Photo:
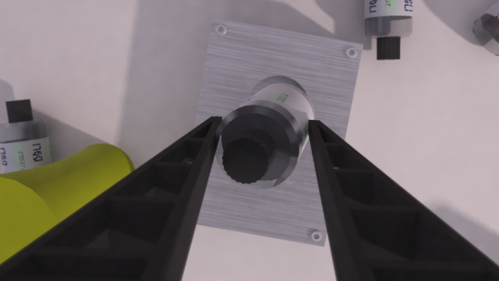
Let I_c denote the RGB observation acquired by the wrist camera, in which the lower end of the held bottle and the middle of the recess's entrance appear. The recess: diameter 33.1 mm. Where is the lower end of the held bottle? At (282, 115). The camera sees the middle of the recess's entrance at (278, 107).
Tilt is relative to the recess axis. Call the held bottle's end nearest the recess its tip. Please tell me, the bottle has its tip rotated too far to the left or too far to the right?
Too far to the right.
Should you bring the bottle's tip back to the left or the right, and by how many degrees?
The left, 11°
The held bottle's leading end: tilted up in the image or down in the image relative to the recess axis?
up
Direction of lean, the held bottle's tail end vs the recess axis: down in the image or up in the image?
down
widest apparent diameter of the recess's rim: 63 px
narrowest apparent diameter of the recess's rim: 62 px
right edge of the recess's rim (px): (309, 107)
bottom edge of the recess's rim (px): (277, 138)
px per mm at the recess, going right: 1.9
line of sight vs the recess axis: 4°
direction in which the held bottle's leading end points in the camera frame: [0.20, -0.21, 0.96]
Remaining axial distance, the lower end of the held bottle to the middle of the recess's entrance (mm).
Unclear when looking along the axis: roughly 65 to 93 mm. A side view would help.
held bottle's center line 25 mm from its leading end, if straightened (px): (284, 120)
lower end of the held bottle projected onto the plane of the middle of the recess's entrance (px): (278, 104)
